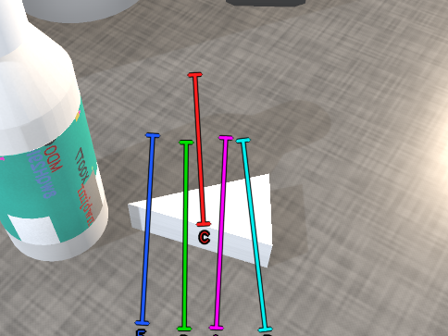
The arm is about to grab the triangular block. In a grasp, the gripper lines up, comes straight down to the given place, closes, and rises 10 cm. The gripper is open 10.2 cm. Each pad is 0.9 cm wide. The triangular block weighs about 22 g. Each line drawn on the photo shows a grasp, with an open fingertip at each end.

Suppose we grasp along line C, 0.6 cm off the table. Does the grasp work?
No
